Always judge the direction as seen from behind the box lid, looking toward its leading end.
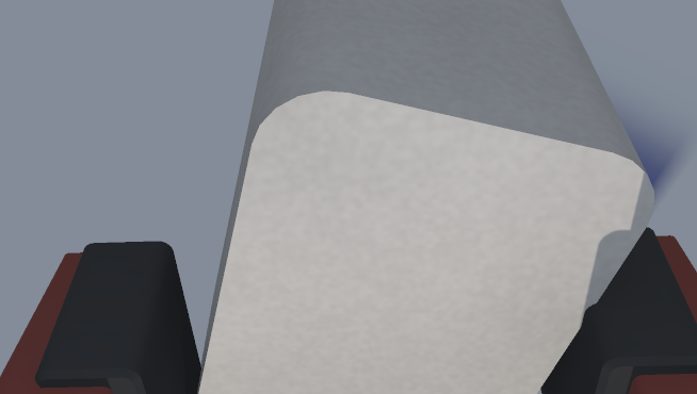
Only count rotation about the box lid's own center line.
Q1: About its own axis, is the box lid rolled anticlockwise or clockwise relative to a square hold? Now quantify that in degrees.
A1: Clockwise, 17°
